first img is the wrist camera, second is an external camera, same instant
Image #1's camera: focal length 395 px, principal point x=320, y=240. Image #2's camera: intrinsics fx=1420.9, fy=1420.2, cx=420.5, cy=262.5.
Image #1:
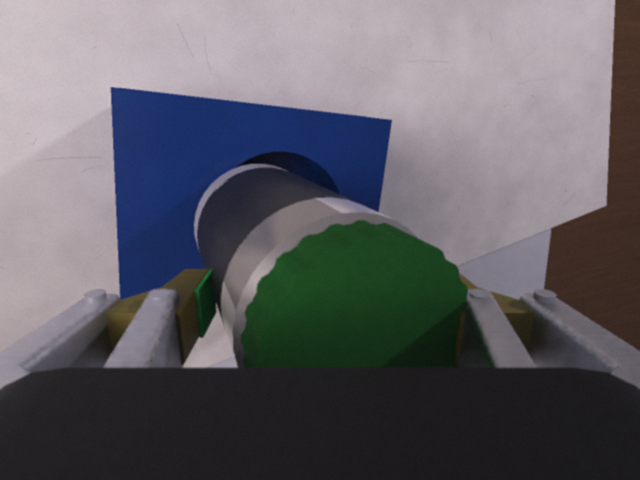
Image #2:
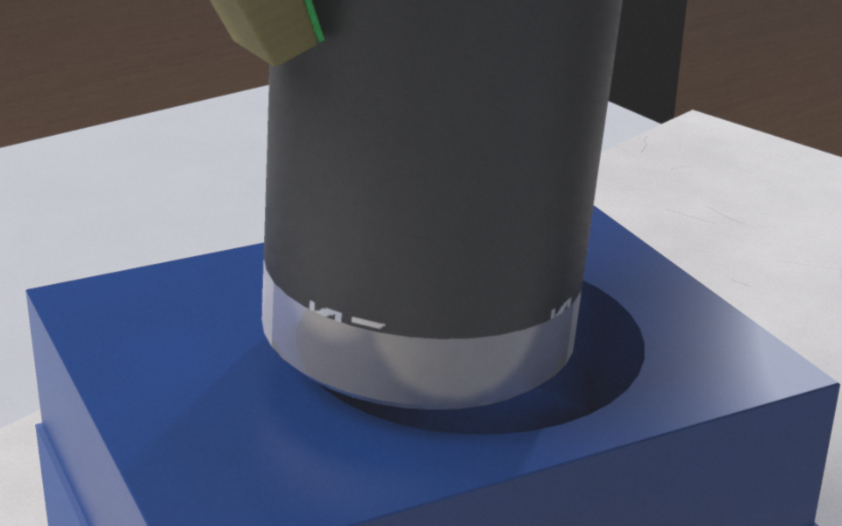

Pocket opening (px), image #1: x=280, y=220
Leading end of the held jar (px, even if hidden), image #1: x=257, y=224
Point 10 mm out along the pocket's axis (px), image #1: x=285, y=225
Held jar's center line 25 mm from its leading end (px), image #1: x=272, y=241
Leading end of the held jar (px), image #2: x=417, y=332
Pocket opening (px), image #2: x=470, y=335
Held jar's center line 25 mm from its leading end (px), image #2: x=429, y=201
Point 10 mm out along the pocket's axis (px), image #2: x=472, y=286
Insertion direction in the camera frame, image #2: [-0.02, 0.88, 0.47]
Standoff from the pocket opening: 3.9 mm
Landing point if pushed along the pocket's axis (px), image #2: x=417, y=351
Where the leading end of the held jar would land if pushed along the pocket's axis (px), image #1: x=255, y=222
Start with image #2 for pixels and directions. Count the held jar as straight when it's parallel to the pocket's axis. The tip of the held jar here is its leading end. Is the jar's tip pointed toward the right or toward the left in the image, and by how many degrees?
Toward the left, 3°
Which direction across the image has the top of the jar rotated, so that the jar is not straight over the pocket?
Right
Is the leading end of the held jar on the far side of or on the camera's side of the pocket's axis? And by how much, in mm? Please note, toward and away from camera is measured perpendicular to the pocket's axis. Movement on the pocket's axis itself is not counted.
6.4 mm to the camera's side
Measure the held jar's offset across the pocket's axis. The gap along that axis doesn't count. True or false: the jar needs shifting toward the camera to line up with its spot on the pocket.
False
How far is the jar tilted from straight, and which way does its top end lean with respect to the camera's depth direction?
2 degrees, top end away from the camera
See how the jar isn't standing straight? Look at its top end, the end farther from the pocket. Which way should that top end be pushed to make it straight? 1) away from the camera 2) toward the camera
2
